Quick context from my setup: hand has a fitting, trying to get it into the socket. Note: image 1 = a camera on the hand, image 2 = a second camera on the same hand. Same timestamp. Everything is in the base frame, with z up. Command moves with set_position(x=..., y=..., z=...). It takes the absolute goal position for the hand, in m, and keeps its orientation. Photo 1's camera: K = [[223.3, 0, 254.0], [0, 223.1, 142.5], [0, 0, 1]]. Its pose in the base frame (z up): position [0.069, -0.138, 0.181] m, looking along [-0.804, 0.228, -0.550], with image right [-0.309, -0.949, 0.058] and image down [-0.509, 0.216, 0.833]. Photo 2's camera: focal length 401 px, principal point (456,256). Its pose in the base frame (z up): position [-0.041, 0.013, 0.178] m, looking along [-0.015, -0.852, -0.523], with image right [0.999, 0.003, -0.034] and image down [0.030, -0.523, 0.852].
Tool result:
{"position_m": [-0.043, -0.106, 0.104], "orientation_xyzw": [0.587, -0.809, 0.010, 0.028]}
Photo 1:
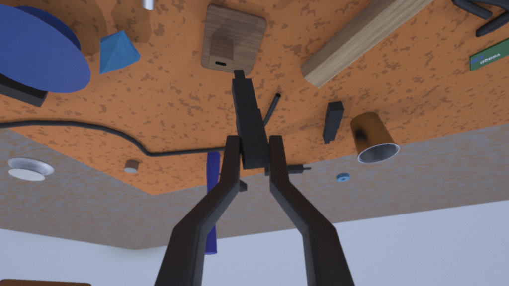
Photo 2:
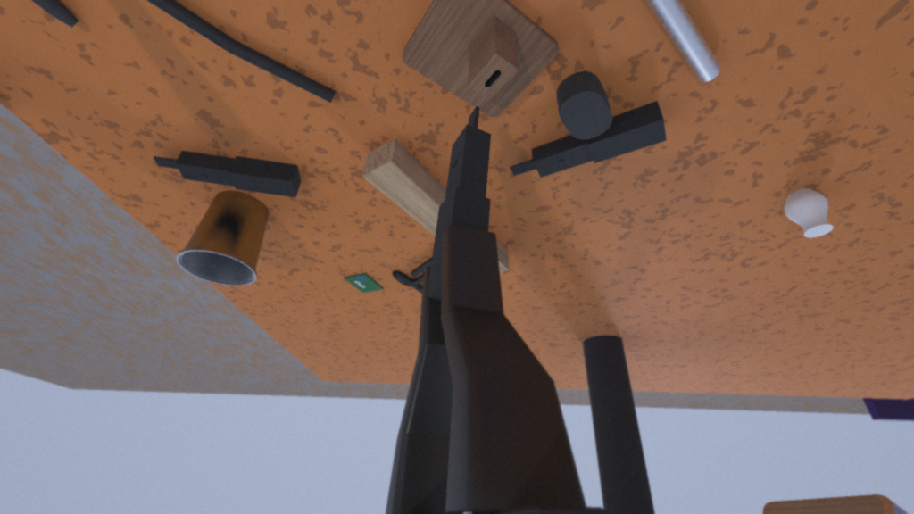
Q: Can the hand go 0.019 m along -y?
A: set_position(x=-0.043, y=-0.125, z=0.104)
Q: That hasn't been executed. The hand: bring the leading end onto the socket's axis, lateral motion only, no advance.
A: set_position(x=-0.036, y=-0.094, z=0.104)
